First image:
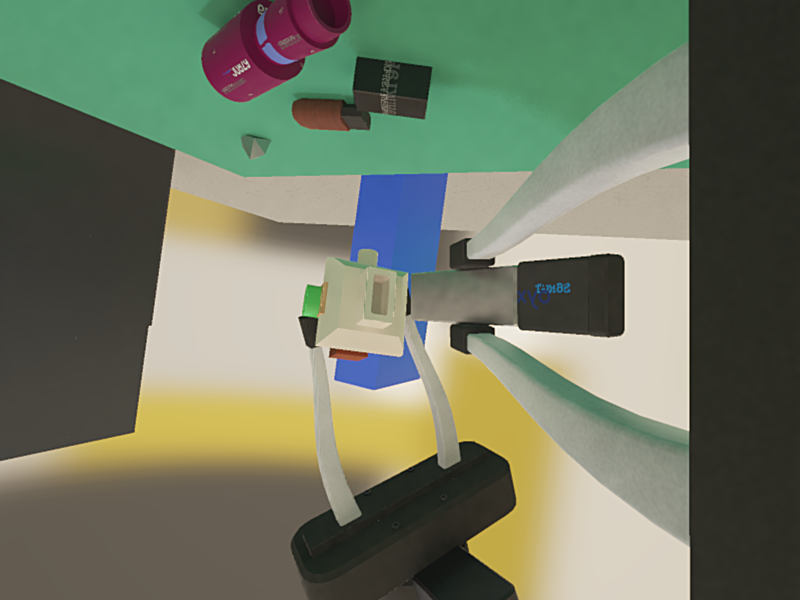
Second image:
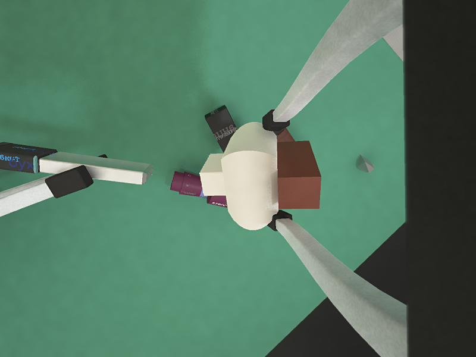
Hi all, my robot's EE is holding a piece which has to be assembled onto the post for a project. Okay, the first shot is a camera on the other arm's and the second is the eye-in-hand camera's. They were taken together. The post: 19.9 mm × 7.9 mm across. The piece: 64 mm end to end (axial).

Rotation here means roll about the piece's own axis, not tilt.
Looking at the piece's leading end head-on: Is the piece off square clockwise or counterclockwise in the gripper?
clockwise

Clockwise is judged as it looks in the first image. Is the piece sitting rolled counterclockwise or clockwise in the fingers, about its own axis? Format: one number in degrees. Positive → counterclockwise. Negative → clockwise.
-26.5

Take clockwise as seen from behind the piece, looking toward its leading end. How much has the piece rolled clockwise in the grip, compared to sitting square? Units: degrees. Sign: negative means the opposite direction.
-26.5
